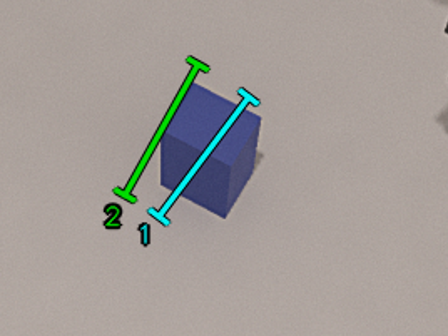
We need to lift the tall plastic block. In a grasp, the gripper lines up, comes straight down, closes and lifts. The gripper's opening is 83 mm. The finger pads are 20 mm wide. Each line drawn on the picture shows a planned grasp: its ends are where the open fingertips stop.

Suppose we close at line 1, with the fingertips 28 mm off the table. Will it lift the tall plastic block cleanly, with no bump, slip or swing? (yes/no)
yes
